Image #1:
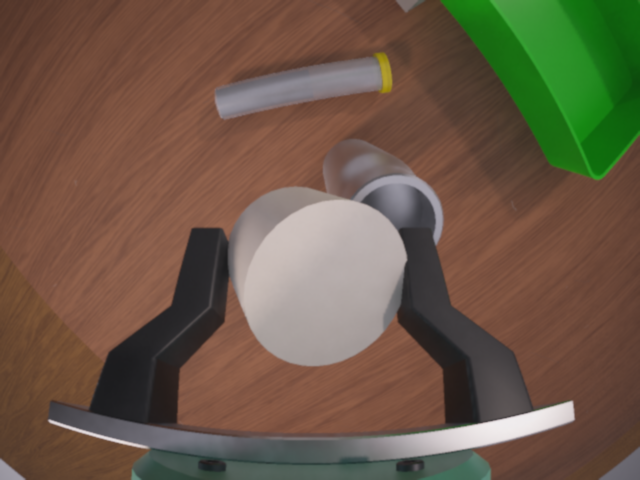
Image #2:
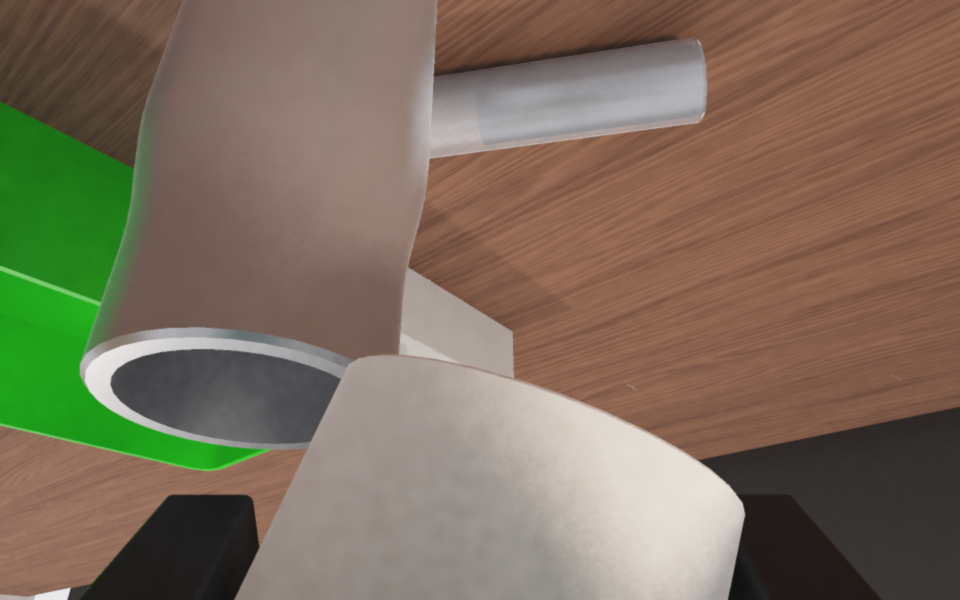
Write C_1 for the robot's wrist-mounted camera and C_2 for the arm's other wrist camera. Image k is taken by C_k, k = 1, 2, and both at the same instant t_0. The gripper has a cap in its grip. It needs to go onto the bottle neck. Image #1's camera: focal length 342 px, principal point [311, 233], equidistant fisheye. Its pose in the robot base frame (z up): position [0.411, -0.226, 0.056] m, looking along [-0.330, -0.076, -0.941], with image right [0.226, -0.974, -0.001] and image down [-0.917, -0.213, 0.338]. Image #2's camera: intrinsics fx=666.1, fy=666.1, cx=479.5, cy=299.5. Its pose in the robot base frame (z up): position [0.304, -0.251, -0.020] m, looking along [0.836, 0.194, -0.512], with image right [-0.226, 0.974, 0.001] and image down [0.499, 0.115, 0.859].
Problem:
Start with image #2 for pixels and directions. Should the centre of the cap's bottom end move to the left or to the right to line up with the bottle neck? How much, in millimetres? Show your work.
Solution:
Leading end at [532, 449], bottle neck at [245, 403]
Gap along the axis ≈ 7.8 mm
Pushed straight on, it lands at [529, 380]
Its miss has a component of 281.0 px to the right
Scale that way ≈ 8.77 px/mm
Offset = 281.0 / 8.77 = 32.0 mm
=> 32.0 mm left
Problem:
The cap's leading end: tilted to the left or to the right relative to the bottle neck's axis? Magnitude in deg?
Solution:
19° right
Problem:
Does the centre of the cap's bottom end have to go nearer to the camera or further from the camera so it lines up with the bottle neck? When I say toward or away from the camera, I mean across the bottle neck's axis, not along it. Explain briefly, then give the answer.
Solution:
Image #2: leading end at [532, 449], bottle neck at [245, 403]
Image #1: leading end at [293, 254], bottle neck at [395, 226]
Let g be the gap along the axis, d the offset away from image #2's camera, and s the offset to the right in image #2
s ≈ 32.0 mm
In image #2 it looks 0.9 mm out along the axis: 0.94 g + 0.35 d - 0.07 s = 0.9
In image #1 it looks -11.2 mm out along the axis: 0.39 g - 0.63 d - 0.67 s = -11.2
Solving: g = 7.6 mm, d = -11.5 mm
=> Further
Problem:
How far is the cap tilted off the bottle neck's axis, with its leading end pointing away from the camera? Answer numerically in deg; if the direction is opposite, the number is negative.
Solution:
-9
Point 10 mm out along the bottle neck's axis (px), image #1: [402, 236]
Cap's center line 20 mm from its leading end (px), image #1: [317, 275]
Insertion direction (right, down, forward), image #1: [0.00, -0.34, 0.94]
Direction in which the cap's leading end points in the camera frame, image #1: [-0.35, -0.22, 0.91]
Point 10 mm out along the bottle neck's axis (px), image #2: [229, 487]
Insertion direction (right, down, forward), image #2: [0.00, -0.86, 0.51]
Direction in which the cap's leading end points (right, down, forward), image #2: [0.35, -0.85, 0.39]
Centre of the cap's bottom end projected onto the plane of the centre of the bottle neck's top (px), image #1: [294, 244]
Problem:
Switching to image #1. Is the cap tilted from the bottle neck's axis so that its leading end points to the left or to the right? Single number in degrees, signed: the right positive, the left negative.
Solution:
-22
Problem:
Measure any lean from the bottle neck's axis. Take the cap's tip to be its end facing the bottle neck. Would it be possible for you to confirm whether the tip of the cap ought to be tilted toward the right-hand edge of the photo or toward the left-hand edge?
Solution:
It ought to be tilted toward the right-hand edge.
